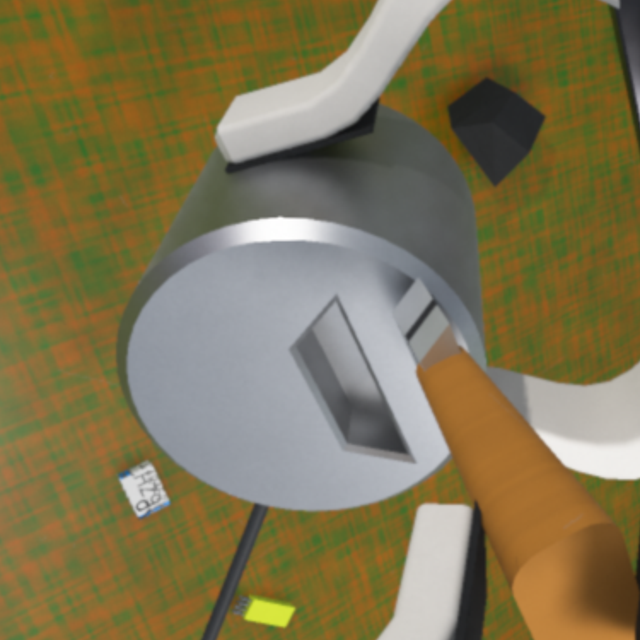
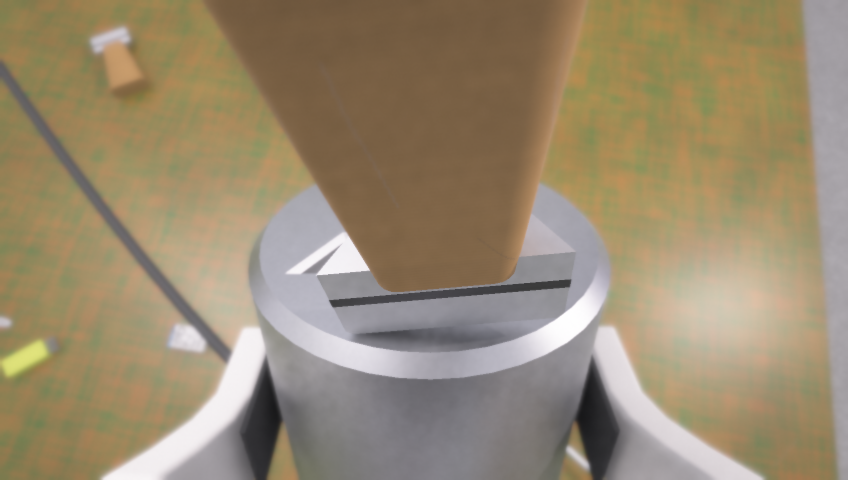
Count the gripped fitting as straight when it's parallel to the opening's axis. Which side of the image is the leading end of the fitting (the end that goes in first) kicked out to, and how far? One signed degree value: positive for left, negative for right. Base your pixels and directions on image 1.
20°
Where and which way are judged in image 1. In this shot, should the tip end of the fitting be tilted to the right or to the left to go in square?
It should be tilted to the right.
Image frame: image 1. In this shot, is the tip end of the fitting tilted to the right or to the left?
It's tilted to the left.
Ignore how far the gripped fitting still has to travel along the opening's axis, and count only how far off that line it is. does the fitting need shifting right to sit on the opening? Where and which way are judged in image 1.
no
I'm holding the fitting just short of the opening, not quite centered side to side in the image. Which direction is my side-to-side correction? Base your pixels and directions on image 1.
Leftward.
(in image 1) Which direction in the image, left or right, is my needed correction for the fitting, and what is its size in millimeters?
Left, 12 mm
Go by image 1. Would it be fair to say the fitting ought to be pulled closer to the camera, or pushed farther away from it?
pushed
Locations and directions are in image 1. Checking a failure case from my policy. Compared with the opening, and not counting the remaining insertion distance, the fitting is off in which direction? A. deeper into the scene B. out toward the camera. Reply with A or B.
B
